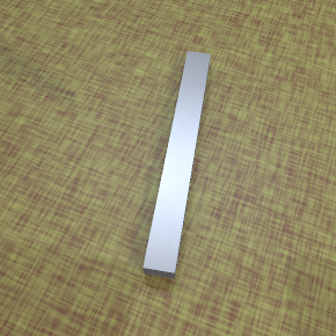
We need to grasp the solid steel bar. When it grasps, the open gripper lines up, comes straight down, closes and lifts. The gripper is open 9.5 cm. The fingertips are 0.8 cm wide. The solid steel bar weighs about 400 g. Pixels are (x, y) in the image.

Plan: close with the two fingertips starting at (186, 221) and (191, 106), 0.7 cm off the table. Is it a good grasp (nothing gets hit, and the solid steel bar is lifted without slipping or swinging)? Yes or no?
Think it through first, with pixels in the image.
Way in: a finger hits the solid steel bar at (197, 99).
Answer: No
